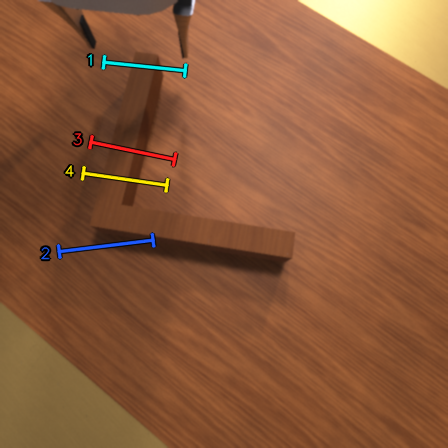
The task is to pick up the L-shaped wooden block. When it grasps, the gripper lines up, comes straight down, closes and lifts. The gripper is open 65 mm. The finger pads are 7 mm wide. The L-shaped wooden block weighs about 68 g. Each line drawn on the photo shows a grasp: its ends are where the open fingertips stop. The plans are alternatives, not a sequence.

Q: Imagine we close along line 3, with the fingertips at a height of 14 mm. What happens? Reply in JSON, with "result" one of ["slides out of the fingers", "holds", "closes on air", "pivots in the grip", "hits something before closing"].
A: {"result": "holds"}

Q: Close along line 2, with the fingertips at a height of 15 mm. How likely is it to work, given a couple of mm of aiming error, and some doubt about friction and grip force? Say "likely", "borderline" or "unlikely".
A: unlikely
